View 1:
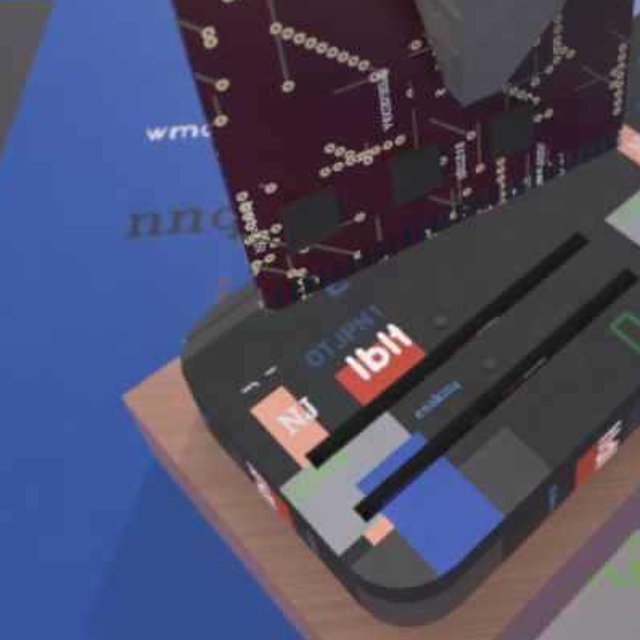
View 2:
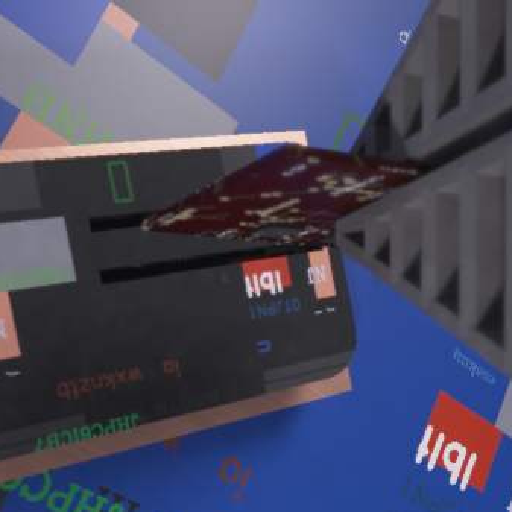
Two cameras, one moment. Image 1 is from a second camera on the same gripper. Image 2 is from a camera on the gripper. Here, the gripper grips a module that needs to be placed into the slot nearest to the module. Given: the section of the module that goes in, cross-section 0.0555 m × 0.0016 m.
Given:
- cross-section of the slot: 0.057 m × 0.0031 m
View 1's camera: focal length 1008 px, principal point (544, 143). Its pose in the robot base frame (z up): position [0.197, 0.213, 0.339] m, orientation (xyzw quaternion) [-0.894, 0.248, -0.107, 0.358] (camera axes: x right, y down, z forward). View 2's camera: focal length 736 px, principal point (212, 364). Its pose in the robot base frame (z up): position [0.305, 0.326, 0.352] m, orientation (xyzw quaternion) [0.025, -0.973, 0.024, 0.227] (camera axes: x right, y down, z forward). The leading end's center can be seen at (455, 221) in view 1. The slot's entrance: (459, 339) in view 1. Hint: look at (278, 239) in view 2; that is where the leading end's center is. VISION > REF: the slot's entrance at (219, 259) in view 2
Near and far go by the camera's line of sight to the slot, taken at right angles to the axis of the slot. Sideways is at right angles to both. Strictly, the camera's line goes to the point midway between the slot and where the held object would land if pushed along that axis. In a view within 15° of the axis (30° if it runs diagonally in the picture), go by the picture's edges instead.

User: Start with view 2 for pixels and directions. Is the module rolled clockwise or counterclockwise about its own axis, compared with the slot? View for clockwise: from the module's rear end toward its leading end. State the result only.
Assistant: clockwise
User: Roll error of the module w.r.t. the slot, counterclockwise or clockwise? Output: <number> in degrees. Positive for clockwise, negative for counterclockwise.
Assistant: 12
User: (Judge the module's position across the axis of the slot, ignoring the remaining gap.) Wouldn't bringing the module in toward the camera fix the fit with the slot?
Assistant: No
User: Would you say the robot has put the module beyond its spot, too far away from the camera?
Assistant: No
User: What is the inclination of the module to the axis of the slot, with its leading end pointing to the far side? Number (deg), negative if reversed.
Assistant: 2
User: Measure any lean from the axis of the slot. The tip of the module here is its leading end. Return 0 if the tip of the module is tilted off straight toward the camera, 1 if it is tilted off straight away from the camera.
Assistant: 1
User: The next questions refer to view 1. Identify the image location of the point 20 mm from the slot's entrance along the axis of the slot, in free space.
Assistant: (453, 260)
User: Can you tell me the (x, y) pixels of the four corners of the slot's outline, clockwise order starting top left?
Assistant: (303, 455), (577, 231), (590, 241), (316, 470)
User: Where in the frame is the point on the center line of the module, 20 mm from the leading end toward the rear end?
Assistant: (447, 112)
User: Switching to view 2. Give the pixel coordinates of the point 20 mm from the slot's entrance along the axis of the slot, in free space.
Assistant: (264, 242)
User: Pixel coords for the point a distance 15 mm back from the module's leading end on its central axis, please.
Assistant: (322, 225)
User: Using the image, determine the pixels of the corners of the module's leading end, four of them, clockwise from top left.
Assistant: (145, 222), (391, 245), (391, 253), (145, 231)
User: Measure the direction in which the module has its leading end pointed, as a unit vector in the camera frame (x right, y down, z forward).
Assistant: [-0.42, 0.00, 0.91]
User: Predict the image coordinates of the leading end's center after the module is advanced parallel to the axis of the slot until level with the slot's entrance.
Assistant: (215, 261)
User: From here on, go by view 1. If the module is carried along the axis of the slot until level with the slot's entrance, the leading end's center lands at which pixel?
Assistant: (464, 332)
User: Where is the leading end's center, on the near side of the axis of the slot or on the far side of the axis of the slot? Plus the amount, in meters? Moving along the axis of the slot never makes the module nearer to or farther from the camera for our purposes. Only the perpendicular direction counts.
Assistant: far side, 0.0011 m
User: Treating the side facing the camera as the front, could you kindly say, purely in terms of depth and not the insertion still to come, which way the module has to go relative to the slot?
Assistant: Toward the front
